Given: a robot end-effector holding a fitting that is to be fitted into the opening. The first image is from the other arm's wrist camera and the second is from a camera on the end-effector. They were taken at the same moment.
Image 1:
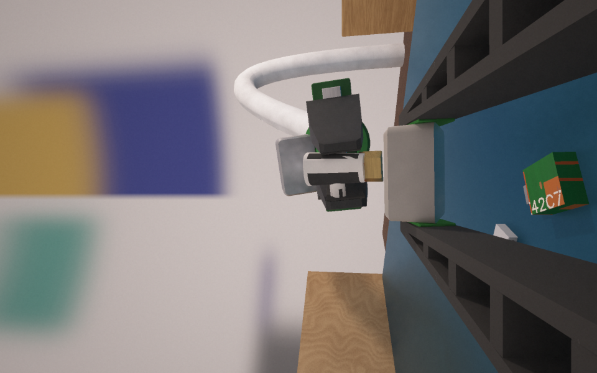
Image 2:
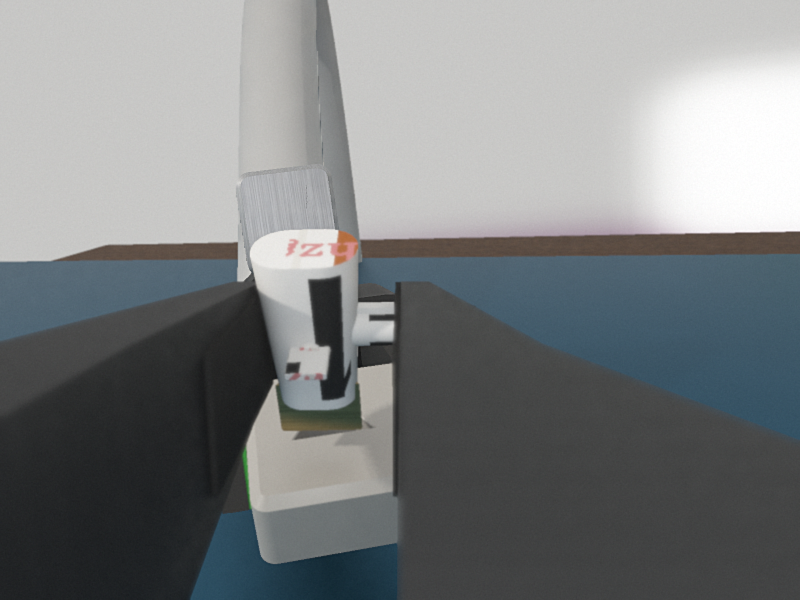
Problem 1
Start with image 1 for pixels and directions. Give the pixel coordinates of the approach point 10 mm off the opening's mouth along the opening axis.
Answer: [369, 172]

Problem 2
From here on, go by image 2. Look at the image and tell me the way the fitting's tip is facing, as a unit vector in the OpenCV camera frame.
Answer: [0.03, 0.83, 0.55]

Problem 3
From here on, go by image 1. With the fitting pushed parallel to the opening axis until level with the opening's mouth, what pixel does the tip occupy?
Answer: [397, 166]

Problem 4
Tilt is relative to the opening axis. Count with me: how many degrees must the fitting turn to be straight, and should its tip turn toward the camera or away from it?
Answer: 5 degrees, toward the camera.

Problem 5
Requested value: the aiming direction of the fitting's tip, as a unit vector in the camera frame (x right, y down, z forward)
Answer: [0.89, 0.00, -0.45]

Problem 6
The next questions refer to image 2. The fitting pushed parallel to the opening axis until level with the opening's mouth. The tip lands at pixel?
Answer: [325, 447]

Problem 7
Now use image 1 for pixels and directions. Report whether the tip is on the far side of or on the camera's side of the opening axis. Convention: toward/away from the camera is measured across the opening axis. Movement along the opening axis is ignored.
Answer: far side

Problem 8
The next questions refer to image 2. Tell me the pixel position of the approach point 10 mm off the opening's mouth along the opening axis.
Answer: [329, 384]

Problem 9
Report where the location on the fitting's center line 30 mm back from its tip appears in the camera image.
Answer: [306, 272]

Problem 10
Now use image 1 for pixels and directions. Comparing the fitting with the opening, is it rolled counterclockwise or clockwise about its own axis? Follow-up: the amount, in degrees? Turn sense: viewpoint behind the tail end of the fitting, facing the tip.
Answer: clockwise, 12 degrees

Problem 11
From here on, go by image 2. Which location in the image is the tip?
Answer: [323, 423]

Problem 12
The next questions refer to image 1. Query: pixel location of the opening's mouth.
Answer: [393, 171]

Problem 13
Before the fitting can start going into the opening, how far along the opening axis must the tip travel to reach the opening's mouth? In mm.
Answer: 6.2 mm

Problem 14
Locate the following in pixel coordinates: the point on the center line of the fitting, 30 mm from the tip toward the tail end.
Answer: [316, 169]

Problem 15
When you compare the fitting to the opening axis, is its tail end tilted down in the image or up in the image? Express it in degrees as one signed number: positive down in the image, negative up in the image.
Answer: -1

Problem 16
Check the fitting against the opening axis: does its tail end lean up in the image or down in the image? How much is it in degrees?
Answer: up, 1 degree

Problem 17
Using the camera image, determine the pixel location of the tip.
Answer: [381, 167]

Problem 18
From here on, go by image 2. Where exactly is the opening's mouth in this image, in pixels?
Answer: [332, 424]
